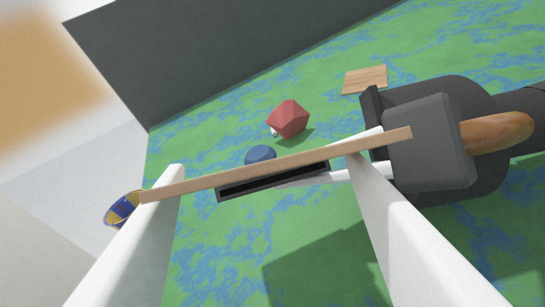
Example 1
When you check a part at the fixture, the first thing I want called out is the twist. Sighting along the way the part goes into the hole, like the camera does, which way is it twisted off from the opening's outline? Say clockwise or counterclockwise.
clockwise
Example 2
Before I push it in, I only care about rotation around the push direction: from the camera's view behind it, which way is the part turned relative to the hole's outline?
Clockwise
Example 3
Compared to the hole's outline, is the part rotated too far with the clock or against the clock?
with
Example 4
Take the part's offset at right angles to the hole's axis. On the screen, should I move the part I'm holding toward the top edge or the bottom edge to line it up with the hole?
bottom
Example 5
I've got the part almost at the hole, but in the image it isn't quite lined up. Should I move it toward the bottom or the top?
bottom
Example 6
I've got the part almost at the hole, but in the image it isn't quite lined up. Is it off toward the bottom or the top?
top
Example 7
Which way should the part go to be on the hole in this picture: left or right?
right
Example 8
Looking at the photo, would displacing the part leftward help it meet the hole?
No
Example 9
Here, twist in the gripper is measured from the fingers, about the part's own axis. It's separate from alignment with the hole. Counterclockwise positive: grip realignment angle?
-9°
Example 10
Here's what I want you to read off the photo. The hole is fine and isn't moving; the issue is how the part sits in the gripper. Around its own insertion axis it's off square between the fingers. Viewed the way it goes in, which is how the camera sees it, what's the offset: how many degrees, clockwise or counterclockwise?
9 degrees counterclockwise
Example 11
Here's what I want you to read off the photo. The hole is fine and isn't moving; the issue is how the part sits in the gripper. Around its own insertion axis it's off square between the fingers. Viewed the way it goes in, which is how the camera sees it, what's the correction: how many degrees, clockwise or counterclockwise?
9 degrees clockwise
